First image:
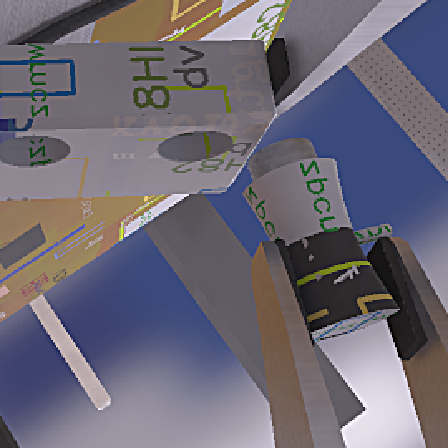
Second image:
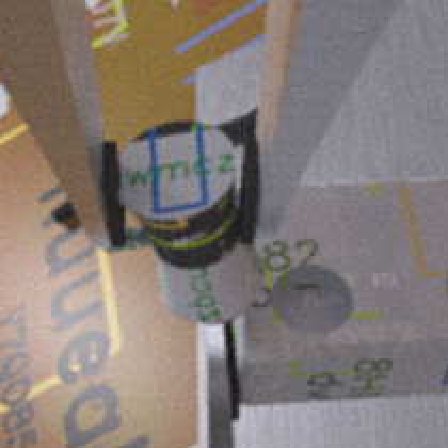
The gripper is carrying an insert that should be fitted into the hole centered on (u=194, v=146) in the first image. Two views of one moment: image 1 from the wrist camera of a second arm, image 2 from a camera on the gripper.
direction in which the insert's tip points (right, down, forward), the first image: [-0.25, -0.88, 0.41]
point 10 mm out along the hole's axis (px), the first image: [201, 196]
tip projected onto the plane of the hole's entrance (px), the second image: [217, 298]
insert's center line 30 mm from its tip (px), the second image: [180, 187]
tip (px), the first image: [278, 152]

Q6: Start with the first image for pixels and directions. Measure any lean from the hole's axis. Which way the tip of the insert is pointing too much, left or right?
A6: It points too much to the left.

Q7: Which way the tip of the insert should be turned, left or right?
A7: It should be turned to the right.
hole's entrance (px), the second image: [312, 298]
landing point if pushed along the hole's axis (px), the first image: [277, 146]
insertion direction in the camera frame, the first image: [-0.06, -0.91, 0.40]
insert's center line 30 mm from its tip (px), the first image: [339, 302]

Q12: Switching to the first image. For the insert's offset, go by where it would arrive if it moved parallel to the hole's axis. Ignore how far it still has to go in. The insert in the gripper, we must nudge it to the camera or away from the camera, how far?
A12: To the camera, 6 mm.

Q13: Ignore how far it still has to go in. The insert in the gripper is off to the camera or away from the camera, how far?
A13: Away from the camera, 6 mm.
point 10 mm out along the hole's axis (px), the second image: [317, 264]
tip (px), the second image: [217, 294]
